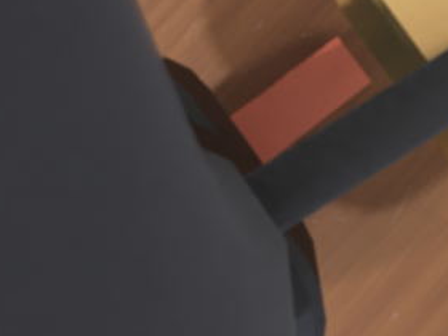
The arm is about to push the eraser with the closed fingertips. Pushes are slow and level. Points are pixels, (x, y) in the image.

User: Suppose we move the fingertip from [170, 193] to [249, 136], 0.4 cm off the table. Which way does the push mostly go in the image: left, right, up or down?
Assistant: right

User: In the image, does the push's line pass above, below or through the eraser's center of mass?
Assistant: Through it

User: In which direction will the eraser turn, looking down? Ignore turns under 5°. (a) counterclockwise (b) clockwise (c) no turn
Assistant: c
